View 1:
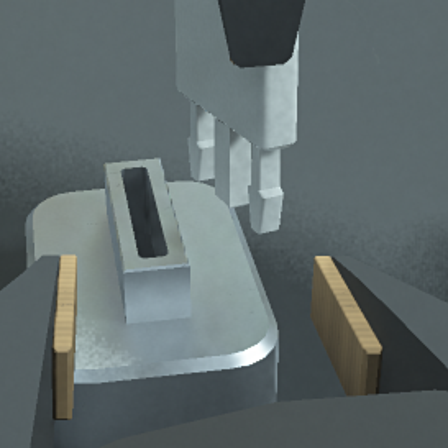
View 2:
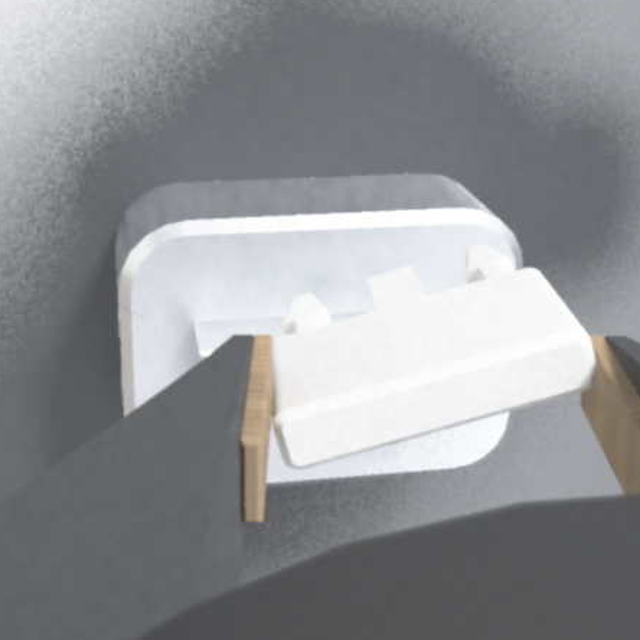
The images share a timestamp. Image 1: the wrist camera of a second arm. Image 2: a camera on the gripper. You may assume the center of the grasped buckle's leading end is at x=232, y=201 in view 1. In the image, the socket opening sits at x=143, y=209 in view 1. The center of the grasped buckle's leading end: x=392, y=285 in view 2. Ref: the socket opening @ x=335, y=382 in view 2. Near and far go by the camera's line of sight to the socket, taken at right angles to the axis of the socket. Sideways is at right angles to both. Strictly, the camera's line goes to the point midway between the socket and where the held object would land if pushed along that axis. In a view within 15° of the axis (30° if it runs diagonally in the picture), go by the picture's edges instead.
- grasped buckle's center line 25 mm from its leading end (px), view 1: x=232, y=72
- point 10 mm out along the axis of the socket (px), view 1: x=140, y=164
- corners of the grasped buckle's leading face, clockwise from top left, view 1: x=190, y=175, x=210, y=171, x=280, y=229, x=258, y=234
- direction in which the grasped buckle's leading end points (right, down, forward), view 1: [0.05, 0.92, 0.39]
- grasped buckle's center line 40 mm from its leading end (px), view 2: x=437, y=404
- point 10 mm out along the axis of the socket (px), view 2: x=349, y=412
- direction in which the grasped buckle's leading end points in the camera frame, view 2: [-0.07, -0.27, 0.96]
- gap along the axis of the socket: 0.0044 m
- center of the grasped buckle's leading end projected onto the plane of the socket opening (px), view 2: x=385, y=274
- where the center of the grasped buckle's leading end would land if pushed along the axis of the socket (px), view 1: x=232, y=220

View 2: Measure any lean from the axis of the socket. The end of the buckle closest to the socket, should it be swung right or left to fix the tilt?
It should be swung left.

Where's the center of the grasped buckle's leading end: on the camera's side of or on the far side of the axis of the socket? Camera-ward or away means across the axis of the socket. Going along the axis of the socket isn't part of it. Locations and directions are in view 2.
camera's side

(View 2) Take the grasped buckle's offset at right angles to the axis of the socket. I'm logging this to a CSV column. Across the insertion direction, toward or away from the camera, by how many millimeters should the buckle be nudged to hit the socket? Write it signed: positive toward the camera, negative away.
-10.7

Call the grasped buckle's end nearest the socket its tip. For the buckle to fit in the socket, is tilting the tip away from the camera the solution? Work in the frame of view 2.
No

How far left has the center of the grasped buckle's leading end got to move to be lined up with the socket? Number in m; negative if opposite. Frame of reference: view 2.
0.0138

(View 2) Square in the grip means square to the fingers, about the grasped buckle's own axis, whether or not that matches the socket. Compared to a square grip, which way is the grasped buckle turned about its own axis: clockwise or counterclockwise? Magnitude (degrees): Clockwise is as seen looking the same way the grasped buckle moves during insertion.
counterclockwise, 16 deg

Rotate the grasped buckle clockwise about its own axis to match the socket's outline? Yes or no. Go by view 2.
yes

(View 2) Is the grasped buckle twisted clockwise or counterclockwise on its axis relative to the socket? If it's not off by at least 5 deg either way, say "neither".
counterclockwise
